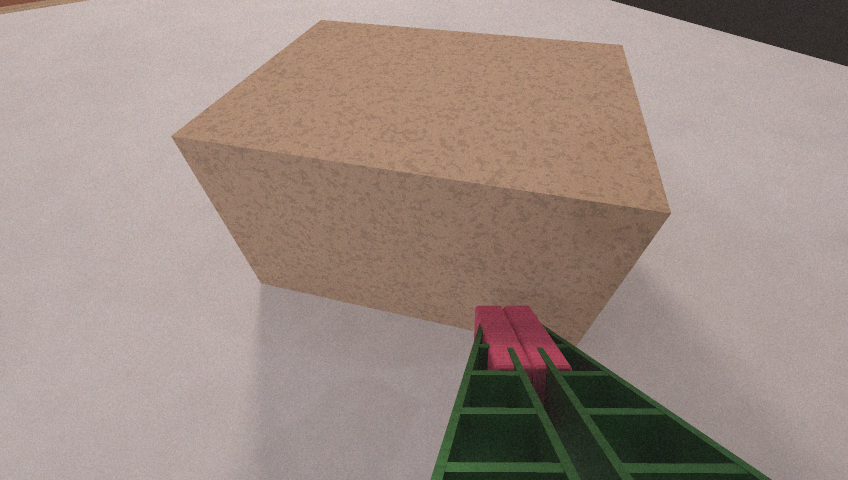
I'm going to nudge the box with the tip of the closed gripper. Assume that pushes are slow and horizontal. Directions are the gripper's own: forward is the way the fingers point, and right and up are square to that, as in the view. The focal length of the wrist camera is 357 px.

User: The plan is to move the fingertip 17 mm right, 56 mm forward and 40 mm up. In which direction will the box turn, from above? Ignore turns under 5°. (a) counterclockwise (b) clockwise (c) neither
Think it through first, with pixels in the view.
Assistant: The push goes from [501, 336] to [518, 185].
In the view, it goes mostly up.
The center of mass is at [433, 169].
The push's line passes right of the center of mass.
Pushing up, right of the center of mass, turns it counterclockwise.
Answer: a

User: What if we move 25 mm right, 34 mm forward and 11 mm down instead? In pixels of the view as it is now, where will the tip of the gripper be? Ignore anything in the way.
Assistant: [545, 320]

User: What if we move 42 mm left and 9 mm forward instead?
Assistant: [365, 322]

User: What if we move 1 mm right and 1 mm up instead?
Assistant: [504, 331]

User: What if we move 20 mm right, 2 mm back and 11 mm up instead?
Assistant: [575, 305]
